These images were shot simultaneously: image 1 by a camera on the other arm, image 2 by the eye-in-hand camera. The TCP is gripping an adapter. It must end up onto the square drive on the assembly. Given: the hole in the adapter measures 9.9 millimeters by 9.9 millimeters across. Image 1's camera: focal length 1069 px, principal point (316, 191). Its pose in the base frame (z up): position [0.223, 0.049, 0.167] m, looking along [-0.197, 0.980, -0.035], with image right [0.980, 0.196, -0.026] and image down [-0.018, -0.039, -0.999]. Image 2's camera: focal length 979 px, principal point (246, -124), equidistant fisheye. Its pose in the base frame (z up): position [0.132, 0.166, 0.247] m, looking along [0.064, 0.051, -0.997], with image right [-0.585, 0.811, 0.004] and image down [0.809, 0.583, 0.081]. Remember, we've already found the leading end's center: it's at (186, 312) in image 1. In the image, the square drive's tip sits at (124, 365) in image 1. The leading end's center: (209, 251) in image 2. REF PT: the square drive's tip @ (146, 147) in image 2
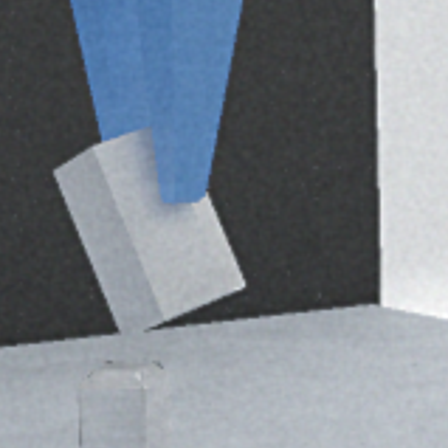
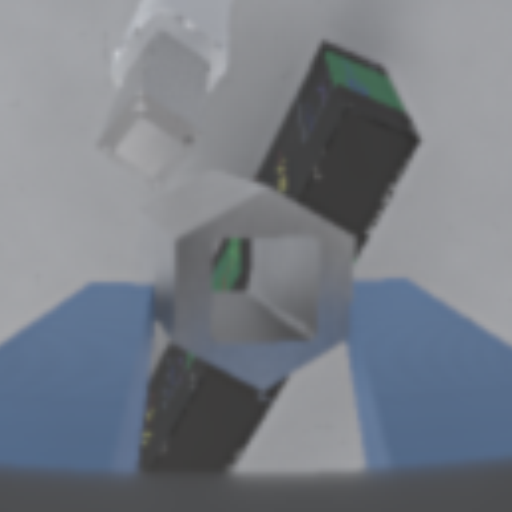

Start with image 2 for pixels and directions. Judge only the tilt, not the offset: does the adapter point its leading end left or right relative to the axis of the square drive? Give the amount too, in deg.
Left, 10°
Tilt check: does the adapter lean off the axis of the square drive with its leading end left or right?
Left
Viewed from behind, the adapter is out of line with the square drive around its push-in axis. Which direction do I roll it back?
Clockwise
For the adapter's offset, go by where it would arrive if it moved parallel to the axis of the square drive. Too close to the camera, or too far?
Too far.
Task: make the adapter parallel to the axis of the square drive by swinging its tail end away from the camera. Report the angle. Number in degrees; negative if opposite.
20
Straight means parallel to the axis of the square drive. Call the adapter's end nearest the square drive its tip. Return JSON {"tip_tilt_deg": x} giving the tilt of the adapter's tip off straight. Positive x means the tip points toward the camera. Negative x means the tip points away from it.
{"tip_tilt_deg": -20}
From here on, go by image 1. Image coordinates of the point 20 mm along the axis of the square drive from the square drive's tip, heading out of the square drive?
(119, 213)
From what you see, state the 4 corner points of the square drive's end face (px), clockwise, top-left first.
(84, 371), (107, 359), (162, 360), (141, 372)
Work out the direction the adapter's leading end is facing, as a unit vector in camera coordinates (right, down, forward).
[0.39, 0.92, -0.05]
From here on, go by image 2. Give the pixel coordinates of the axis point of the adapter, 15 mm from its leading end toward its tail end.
(239, 272)
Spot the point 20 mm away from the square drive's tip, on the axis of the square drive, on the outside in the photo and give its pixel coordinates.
(127, 217)
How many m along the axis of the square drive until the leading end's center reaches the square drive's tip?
0.005 m
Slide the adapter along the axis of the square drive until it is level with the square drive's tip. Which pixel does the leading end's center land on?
(210, 231)
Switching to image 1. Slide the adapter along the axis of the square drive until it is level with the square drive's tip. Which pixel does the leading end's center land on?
(187, 348)
